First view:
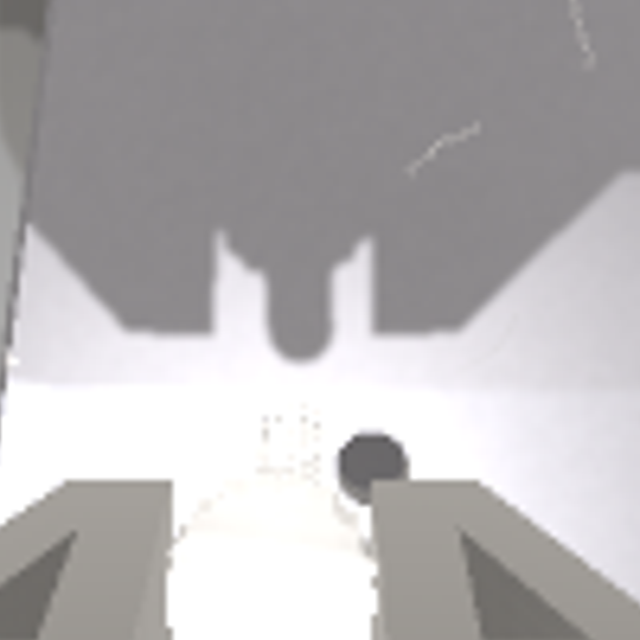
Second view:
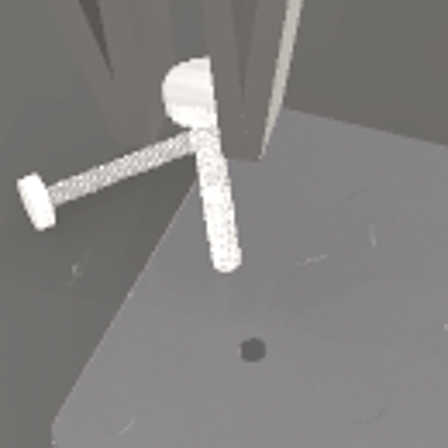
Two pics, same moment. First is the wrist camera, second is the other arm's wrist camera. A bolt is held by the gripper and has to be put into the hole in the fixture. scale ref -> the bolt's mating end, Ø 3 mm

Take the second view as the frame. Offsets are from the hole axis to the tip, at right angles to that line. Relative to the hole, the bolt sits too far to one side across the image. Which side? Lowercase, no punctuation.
left
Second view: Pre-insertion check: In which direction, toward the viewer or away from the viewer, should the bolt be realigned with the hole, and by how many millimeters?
Toward the viewer, 5 mm
